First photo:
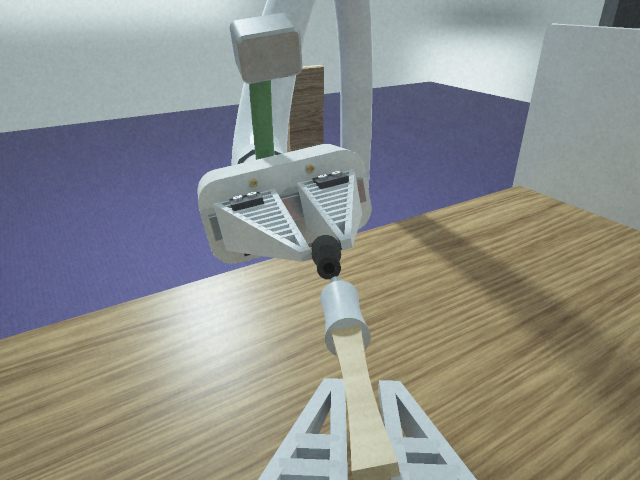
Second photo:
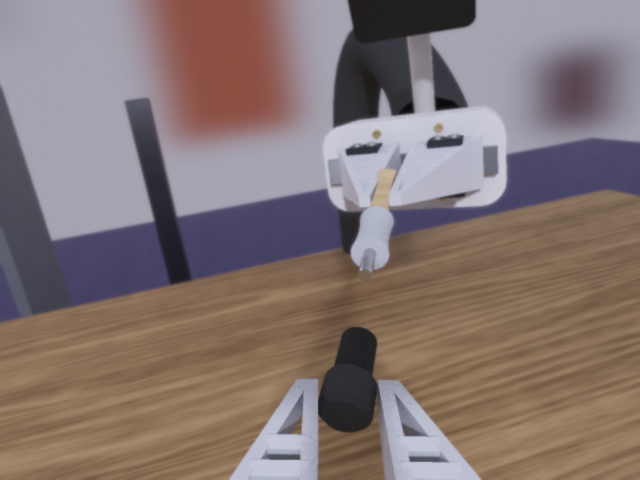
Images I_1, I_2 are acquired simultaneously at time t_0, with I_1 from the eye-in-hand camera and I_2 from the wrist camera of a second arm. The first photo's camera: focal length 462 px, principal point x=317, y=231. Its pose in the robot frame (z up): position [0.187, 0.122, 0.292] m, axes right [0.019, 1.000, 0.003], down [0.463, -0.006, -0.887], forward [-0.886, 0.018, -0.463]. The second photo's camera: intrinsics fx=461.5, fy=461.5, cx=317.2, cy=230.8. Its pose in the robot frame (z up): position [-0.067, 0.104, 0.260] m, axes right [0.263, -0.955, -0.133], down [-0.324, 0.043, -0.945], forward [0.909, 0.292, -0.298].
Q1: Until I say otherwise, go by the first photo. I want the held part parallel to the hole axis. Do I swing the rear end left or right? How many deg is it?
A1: 0°
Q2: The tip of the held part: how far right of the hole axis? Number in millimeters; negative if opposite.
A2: 2
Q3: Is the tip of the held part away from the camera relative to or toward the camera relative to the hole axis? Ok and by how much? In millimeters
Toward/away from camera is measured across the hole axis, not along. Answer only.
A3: Toward, 5 mm
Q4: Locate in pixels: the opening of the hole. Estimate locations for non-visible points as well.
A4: x=328, y=268
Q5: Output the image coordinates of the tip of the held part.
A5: x=336, y=281
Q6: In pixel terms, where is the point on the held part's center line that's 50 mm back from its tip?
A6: x=354, y=371
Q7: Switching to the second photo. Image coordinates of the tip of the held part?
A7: x=365, y=274
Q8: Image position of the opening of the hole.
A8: x=359, y=341
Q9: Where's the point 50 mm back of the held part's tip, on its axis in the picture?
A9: x=380, y=204
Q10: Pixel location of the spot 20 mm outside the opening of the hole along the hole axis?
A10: x=368, y=295
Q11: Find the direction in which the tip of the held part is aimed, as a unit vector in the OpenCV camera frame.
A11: [-0.21, 0.47, -0.86]
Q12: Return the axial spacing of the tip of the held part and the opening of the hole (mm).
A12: 23 mm
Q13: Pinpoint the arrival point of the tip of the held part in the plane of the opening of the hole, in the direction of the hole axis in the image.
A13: x=353, y=325
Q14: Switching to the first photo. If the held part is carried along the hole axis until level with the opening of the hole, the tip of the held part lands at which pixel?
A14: x=331, y=256
